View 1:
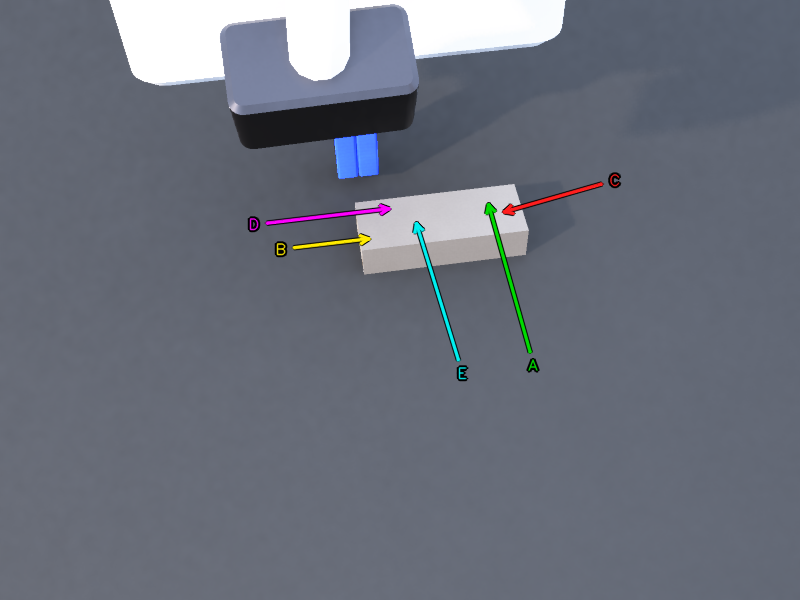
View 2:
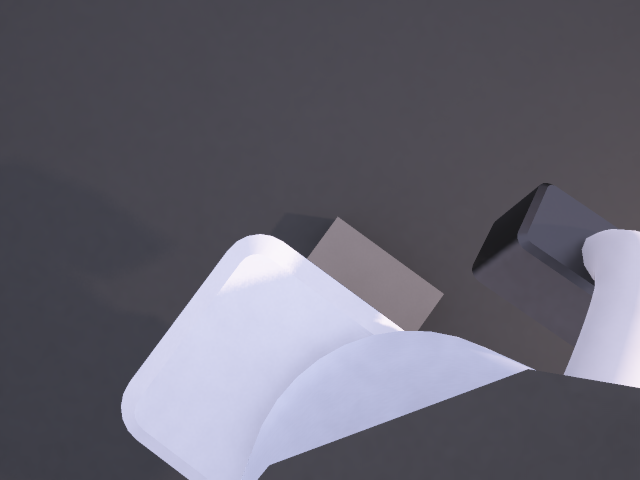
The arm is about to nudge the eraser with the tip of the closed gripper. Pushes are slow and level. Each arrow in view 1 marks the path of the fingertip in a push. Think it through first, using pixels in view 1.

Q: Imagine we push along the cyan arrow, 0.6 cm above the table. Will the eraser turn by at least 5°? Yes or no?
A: Center of mass: (440, 228)
Path: (458, 359) to (416, 223)
Looking along the push, its line passes 0.7 cm left of the center of mass.
Pushing on the left turns it clockwise.
Answer: Yes
